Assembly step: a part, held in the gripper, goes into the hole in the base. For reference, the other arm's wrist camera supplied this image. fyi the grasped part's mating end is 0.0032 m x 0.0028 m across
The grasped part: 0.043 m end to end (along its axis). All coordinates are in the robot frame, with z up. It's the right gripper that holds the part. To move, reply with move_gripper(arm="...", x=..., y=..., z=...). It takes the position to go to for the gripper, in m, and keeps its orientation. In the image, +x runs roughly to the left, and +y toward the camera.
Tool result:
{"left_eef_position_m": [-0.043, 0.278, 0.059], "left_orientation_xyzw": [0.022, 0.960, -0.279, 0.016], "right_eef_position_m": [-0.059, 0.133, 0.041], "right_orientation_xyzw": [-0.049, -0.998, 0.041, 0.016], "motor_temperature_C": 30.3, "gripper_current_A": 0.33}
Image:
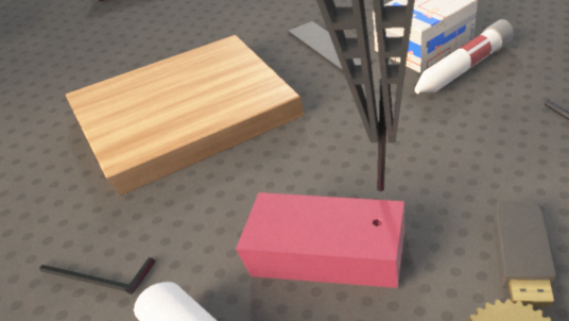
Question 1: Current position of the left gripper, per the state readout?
[-0.043, 0.278, 0.059]
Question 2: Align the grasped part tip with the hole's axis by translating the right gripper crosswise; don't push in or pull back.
move_gripper(arm="right", x=-0.057, y=0.148, z=0.041)
